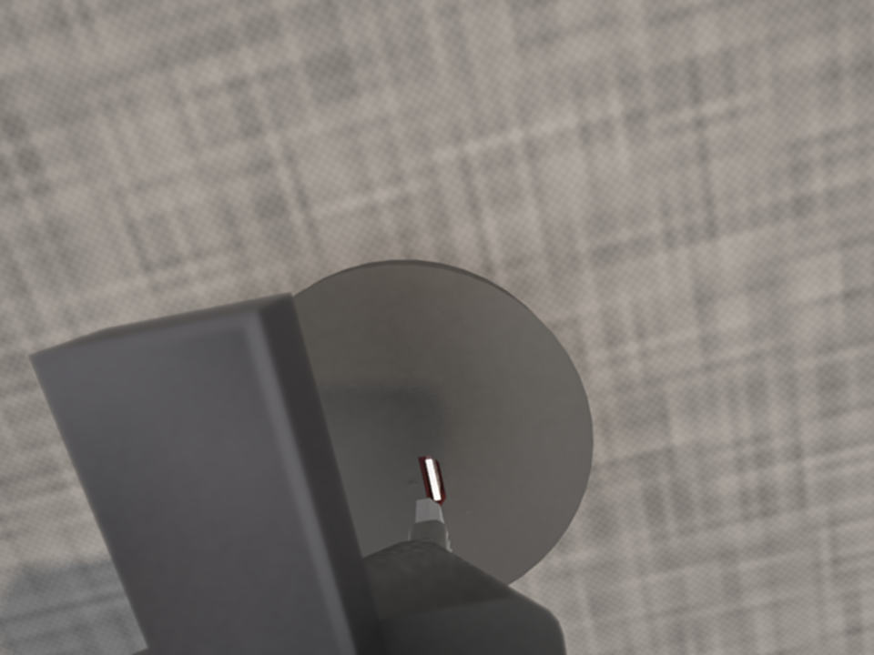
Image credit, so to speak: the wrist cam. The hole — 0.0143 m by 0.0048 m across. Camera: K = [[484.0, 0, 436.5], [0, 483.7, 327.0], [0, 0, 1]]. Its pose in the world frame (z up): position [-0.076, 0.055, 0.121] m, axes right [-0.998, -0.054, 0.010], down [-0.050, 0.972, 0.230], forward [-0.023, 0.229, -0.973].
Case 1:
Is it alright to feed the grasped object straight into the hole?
Yes. It's lined up and straight, so slide it straight in.

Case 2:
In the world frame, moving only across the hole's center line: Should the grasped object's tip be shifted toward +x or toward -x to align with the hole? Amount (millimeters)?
+x, 0.1 mm

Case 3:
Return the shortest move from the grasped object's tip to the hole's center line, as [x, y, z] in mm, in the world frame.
[0.1, 0.1, 0.0]

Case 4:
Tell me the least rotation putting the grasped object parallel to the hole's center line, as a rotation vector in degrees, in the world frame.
[0, 0, 0]
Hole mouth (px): (433, 481)
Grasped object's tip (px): (433, 526)
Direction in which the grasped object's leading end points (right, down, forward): [0.00, -0.23, 0.97]
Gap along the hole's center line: 17.7 mm
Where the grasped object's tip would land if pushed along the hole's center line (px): (433, 481)
